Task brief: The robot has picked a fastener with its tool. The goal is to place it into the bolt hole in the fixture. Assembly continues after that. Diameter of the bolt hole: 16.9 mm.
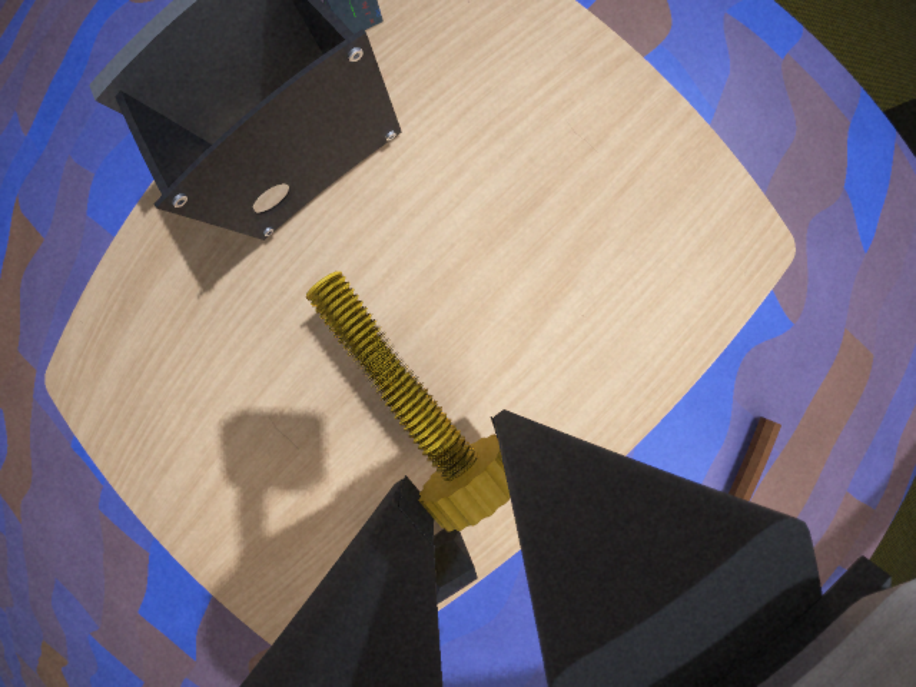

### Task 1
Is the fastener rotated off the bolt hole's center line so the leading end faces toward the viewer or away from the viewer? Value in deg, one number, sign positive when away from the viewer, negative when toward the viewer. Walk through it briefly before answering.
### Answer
If it were straight, the fastener would be seen about 77° from end-on
It's seen about 77° from end-on
Its rear end leans 77 - 77 = 0°
So: 0
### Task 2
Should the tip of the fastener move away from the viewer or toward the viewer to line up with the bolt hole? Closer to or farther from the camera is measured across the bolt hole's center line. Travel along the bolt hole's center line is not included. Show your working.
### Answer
Leading end at [323, 283], bolt hole at [272, 201]
Gap along the axis ≈ 41.0 mm
Pushed straight in, it lands at [264, 197]
Its miss has a component of 7.9 px toward the viewer
Scale that way ≈ 1.14 px/mm
Offset = 7.9 / 1.14 = 6.9 mm
So: away
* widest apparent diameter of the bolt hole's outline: 44 px
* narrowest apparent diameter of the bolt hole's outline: 18 px
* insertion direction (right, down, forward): [-0.59, -0.80, -0.08]
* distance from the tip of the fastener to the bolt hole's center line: 7.2 mm
